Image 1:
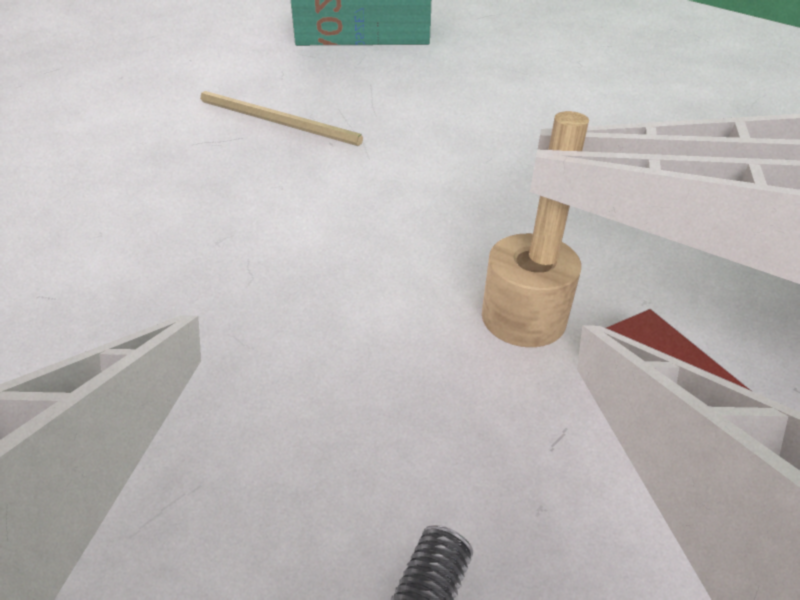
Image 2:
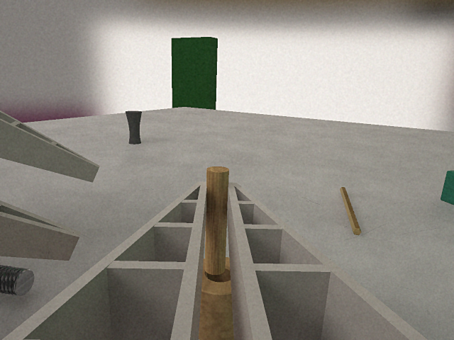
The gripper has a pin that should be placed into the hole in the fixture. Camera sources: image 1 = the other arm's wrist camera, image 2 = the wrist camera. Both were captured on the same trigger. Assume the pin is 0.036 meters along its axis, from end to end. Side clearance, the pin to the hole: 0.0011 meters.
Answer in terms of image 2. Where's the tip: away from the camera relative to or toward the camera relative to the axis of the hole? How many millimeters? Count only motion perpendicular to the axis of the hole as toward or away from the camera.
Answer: toward, 1.8 mm
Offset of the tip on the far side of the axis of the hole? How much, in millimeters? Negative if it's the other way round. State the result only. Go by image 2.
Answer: -1.8
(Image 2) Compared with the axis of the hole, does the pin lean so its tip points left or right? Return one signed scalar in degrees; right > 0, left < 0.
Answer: 0.0
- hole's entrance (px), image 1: (535,259)
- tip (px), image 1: (543,255)
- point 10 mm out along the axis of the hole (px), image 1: (541,226)
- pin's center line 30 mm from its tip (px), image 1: (566,143)
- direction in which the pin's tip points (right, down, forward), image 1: [-0.01, 0.74, 0.67]
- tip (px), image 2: (214,268)
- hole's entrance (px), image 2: (220,273)
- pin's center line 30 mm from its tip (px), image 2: (217,186)
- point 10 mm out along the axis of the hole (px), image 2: (220,247)
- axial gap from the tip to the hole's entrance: 2.8 mm
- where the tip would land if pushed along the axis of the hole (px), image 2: (214,275)
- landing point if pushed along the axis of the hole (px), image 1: (541,264)
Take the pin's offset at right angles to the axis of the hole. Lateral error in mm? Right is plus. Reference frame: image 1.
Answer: 1.8 mm
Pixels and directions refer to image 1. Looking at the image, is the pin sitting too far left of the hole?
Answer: No
